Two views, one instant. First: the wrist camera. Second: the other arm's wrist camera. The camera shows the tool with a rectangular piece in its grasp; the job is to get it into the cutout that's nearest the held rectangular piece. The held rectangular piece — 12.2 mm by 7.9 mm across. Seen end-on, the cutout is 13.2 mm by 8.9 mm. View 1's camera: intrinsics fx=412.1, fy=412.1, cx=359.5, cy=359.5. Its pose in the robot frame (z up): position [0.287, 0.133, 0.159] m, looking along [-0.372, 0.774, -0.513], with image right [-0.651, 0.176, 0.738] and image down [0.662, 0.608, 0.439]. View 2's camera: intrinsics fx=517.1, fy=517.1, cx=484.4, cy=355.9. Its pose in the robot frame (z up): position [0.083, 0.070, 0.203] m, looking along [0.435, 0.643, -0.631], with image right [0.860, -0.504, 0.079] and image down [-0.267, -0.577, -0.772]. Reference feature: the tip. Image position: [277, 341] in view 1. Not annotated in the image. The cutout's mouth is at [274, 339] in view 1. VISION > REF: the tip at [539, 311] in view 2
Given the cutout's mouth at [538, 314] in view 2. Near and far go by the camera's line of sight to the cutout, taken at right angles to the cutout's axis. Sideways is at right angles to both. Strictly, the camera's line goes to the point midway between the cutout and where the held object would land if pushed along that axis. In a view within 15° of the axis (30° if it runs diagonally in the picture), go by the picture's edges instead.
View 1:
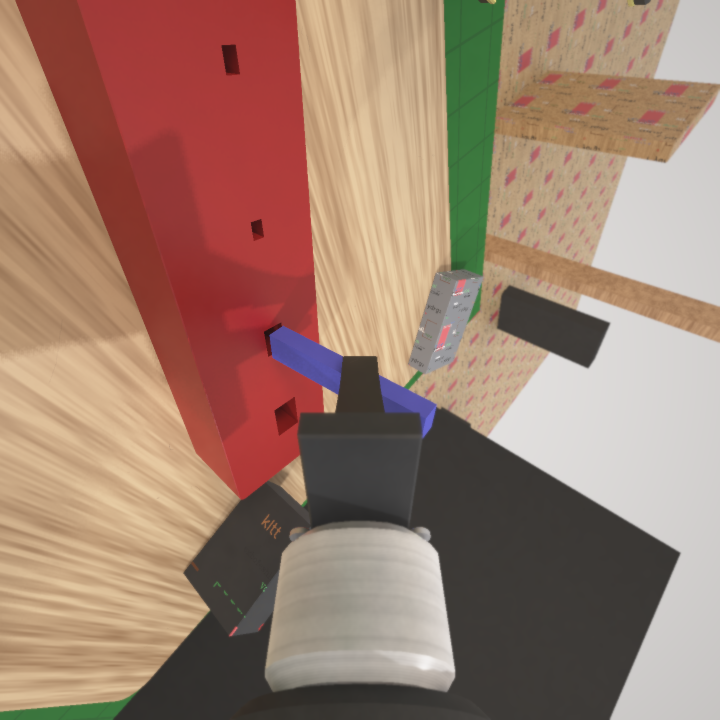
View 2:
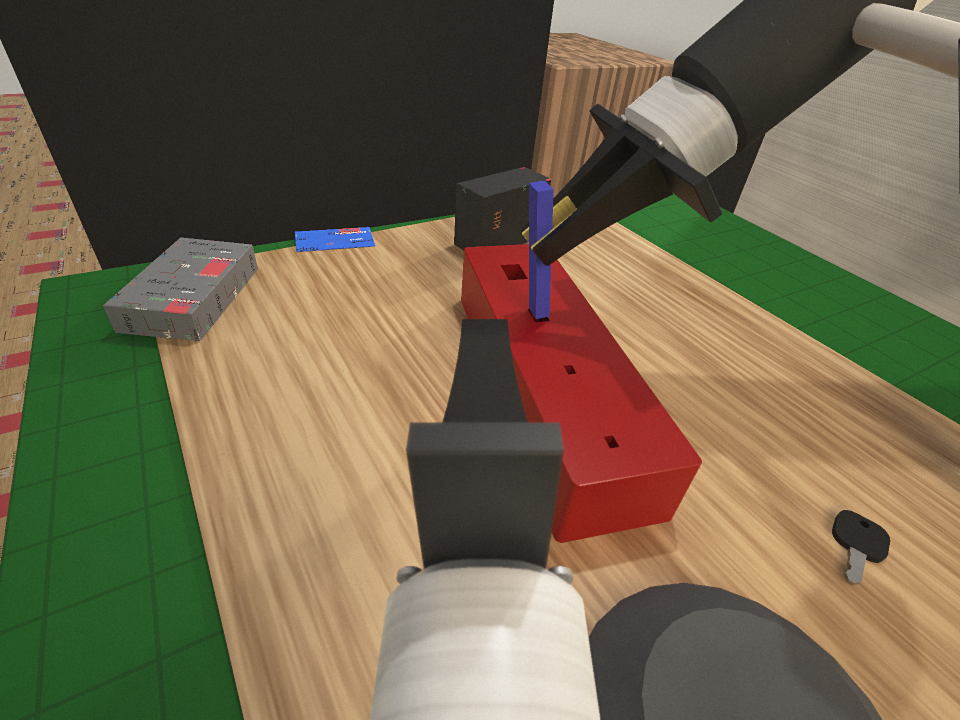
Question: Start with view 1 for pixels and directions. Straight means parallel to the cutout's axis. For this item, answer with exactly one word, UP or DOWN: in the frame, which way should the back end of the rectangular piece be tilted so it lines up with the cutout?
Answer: DOWN
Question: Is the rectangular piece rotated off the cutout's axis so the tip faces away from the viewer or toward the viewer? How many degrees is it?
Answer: toward, 6.4°
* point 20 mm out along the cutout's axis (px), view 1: [306, 360]
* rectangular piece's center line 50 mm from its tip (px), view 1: [378, 395]
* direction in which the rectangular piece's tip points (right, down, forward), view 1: [-0.81, -0.41, 0.41]
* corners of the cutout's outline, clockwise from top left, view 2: [527, 308], [542, 307], [550, 321], [534, 322]
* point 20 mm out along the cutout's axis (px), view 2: [544, 284]
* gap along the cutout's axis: 2.0 mm
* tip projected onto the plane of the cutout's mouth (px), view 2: [538, 314]
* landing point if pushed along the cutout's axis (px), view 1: [274, 339]
